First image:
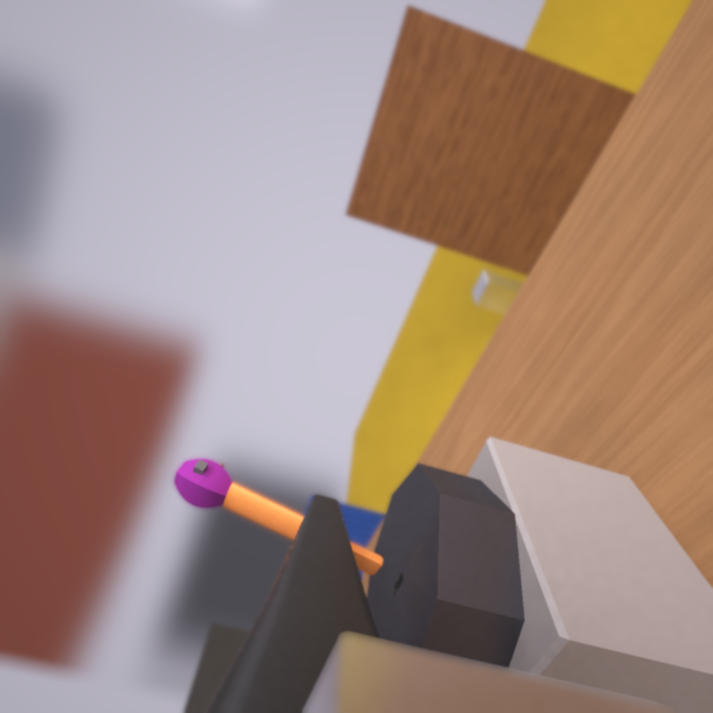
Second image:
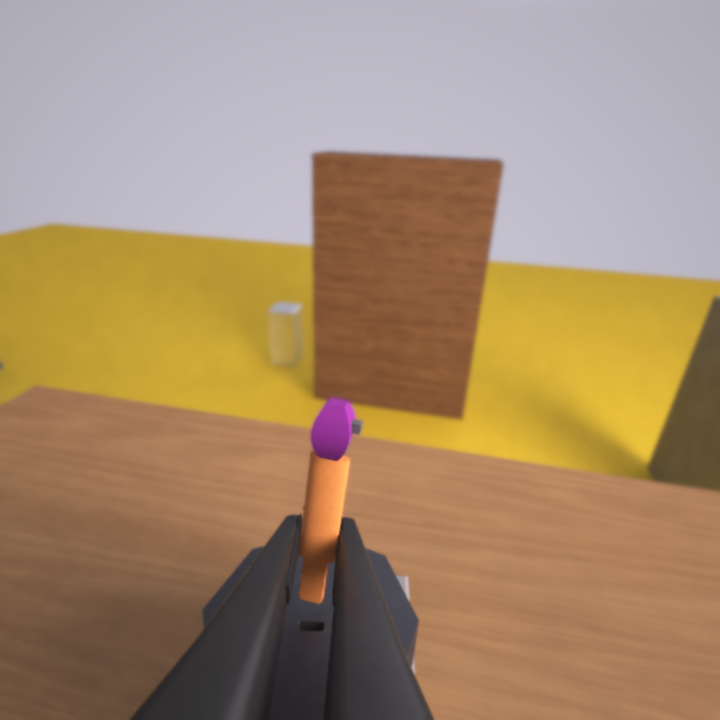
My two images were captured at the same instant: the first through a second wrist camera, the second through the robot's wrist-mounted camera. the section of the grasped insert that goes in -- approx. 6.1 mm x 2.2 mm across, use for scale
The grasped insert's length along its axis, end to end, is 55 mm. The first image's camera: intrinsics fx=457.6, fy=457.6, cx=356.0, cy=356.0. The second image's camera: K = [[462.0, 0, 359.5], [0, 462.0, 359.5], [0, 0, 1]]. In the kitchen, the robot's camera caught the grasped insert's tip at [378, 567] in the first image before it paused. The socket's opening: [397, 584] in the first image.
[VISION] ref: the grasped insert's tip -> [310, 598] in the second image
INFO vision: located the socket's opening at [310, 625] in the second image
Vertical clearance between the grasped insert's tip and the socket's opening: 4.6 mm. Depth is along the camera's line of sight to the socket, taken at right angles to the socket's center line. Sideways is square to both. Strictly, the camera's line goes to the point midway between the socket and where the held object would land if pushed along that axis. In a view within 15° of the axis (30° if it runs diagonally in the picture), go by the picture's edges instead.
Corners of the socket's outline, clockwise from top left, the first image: [402, 571], [402, 580], [393, 597], [393, 588]
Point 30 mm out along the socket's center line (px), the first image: [276, 555]
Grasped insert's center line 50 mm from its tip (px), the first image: [195, 479]
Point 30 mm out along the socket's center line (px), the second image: [309, 539]
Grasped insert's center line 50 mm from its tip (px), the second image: [334, 421]
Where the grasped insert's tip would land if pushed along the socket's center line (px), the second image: [310, 610]
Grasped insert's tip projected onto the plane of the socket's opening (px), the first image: [396, 571]
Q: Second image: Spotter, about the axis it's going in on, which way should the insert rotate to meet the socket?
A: Counterclockwise
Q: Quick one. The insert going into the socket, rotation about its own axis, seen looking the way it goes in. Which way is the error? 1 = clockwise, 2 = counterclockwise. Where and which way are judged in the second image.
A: 1
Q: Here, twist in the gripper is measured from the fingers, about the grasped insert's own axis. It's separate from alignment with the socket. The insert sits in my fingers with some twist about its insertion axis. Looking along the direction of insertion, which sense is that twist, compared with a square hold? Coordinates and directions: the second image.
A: Clockwise
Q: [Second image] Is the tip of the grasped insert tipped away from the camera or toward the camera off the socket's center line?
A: Toward
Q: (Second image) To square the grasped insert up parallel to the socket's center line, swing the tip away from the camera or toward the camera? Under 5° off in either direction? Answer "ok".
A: Away
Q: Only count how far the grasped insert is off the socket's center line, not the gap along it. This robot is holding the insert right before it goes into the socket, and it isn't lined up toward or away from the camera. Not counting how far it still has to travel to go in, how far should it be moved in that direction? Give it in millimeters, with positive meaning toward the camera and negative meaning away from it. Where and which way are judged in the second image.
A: +4.1 mm
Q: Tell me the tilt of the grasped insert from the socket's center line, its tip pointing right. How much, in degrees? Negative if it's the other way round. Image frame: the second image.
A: -7
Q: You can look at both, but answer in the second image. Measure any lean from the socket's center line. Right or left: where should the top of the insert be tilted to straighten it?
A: left
